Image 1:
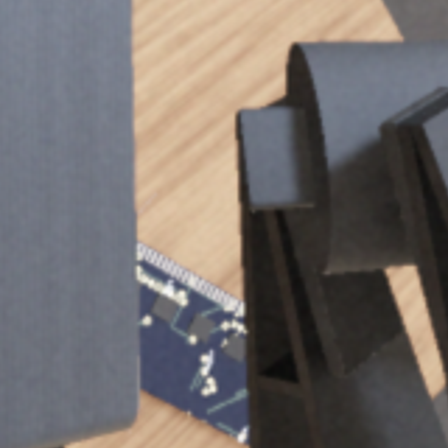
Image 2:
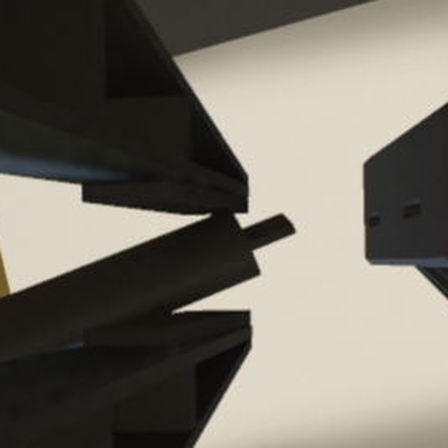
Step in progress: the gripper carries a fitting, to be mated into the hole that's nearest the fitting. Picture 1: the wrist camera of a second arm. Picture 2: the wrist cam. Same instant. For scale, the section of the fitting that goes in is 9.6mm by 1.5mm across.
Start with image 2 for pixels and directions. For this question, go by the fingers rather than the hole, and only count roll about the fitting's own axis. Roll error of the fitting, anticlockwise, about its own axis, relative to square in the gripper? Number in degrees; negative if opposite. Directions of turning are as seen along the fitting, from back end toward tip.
-15
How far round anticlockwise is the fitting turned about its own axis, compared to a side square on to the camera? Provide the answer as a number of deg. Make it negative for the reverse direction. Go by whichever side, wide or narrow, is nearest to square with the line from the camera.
-14
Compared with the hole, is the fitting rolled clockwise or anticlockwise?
Clockwise
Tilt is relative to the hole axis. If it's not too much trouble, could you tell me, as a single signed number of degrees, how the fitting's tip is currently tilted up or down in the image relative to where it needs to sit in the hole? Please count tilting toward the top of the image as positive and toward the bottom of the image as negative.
+21°
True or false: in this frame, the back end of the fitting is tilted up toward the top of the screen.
False
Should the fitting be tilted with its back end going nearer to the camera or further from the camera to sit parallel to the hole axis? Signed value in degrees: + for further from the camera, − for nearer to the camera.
1
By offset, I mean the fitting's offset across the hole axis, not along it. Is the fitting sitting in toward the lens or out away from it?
out
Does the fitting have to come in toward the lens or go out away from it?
in
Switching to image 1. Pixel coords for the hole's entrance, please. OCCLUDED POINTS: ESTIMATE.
(86, 210)
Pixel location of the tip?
(242, 159)
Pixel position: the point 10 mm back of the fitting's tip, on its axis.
(341, 153)
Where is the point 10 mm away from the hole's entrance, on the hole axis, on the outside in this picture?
(179, 200)
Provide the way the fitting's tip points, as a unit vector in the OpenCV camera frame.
[-0.91, 0.02, -0.42]
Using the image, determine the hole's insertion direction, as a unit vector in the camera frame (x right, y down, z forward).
[-0.69, 0.00, -0.72]
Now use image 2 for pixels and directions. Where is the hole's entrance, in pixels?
(411, 209)
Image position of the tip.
(289, 222)
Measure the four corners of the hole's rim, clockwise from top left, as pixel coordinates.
(403, 205), (419, 200), (420, 214), (403, 218)
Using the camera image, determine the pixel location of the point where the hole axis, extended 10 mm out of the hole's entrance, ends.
(339, 210)
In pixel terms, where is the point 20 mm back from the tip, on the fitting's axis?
(147, 279)
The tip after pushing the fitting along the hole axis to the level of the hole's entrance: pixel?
(406, 220)
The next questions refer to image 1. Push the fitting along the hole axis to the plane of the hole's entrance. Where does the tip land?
(95, 171)
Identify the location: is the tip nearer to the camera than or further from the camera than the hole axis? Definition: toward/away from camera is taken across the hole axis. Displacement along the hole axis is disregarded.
Nearer
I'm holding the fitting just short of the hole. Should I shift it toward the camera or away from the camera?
I should shift it away from the camera.
